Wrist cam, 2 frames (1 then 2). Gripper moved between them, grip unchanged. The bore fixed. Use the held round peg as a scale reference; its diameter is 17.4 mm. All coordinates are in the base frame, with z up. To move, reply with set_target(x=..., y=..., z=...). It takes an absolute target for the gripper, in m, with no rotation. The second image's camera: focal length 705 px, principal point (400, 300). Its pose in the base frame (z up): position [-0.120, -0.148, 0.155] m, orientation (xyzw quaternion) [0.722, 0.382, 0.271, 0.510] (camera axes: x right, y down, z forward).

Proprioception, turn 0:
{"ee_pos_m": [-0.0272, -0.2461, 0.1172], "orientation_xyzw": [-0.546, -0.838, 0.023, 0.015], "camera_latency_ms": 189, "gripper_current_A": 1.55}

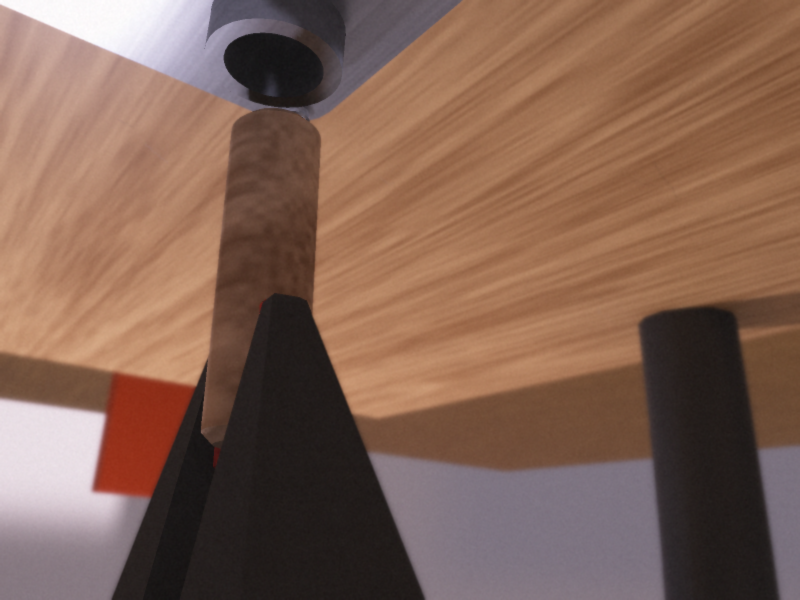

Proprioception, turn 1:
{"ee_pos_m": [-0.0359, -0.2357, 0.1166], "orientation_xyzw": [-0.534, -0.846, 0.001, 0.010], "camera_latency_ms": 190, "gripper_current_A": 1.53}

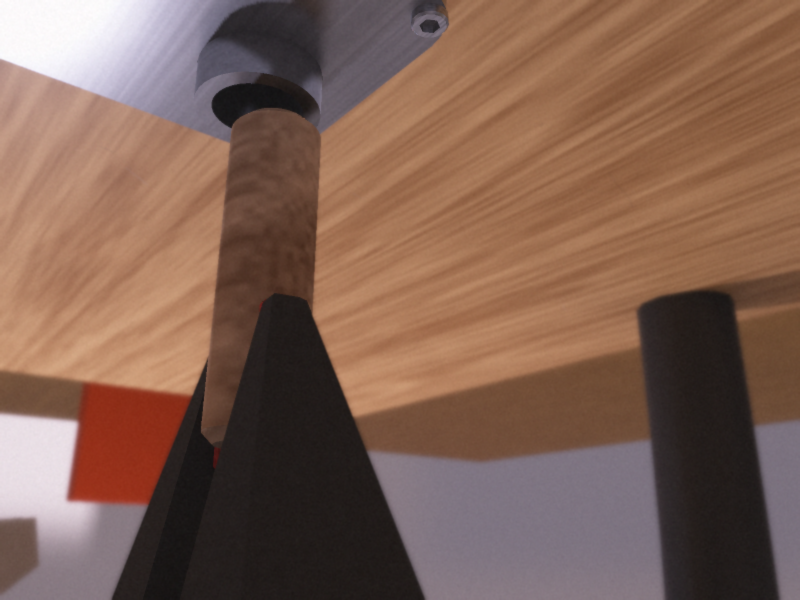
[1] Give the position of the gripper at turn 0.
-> [-0.0272, -0.2461, 0.1172]
